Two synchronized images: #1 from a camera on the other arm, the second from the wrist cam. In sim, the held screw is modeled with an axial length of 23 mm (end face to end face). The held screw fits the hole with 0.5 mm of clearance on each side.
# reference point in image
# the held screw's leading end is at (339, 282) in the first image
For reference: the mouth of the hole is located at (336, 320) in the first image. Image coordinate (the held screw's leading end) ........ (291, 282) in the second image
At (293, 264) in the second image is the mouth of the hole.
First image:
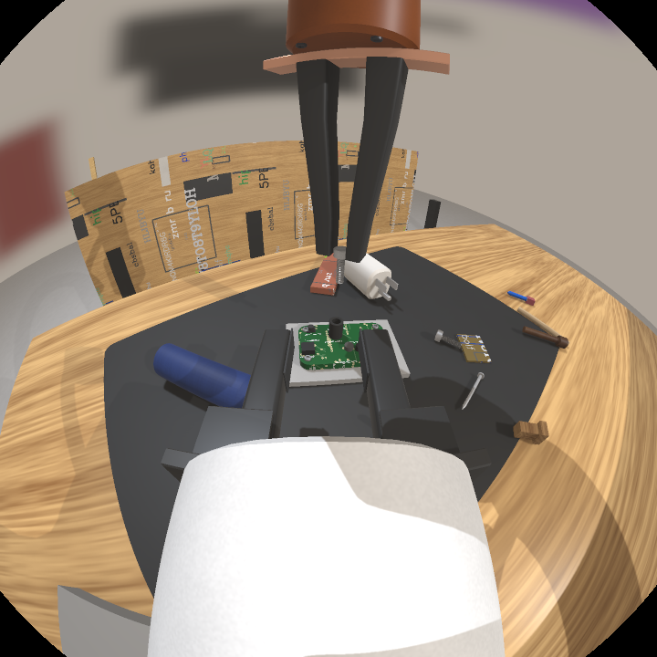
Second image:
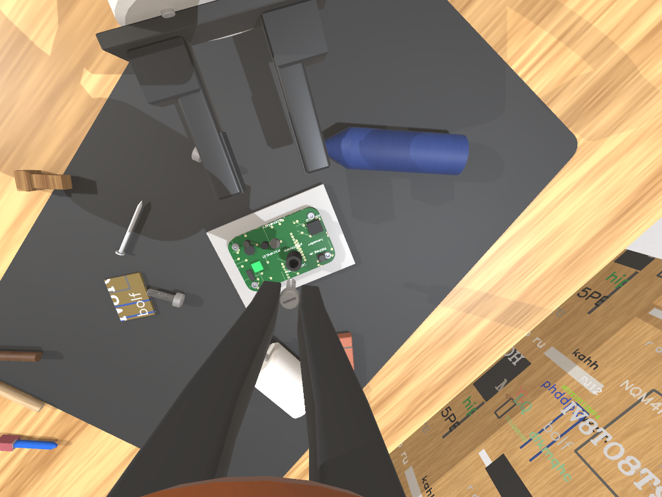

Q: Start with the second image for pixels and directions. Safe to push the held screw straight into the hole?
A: Yes. It's lined up and straight, so guide it straight in.
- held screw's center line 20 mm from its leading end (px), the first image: (341, 253)
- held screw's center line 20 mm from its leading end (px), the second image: (289, 297)
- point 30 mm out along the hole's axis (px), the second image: (291, 281)
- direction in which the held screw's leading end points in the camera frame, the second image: [-0.08, -0.27, 0.96]
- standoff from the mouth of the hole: 31 mm
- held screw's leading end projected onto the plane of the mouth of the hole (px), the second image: (293, 264)
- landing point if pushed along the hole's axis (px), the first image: (336, 320)

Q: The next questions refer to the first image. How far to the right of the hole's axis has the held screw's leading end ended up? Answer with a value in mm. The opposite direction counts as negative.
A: 0

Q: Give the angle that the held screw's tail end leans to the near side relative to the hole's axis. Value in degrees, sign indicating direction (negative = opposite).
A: 0
